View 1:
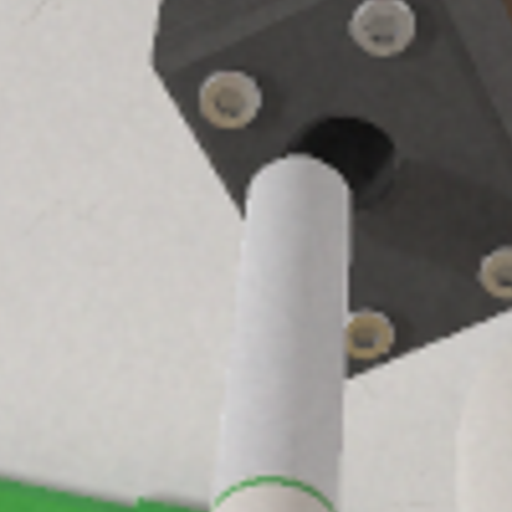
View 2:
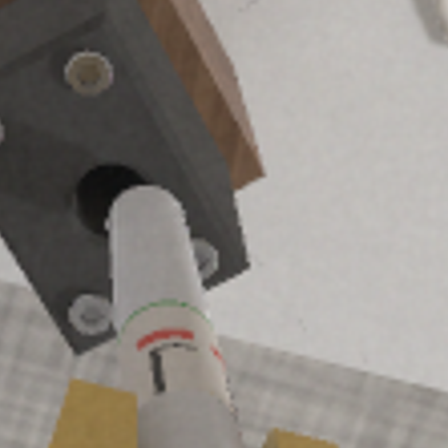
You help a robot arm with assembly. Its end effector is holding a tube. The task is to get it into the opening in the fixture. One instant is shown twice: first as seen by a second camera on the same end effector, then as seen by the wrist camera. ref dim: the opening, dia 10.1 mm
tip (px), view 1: (299, 197)
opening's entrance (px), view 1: (345, 170)
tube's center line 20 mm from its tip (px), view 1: (289, 323)
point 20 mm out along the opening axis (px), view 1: (347, 278)
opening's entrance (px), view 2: (112, 203)
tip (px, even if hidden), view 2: (145, 220)
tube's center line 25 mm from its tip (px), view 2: (156, 281)
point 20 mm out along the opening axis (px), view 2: (111, 257)
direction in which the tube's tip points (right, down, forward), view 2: [-0.12, -0.32, 0.94]
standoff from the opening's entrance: 6 mm
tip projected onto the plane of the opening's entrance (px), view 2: (145, 205)
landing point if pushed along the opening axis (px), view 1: (300, 166)

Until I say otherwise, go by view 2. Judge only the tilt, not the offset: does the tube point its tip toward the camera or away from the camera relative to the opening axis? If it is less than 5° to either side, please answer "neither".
neither

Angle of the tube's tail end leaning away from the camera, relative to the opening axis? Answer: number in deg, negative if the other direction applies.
-3

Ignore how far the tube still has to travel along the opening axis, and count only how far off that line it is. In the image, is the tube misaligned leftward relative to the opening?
No

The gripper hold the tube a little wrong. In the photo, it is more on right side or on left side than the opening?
Right side

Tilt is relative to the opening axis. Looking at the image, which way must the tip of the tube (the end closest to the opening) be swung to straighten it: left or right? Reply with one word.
right
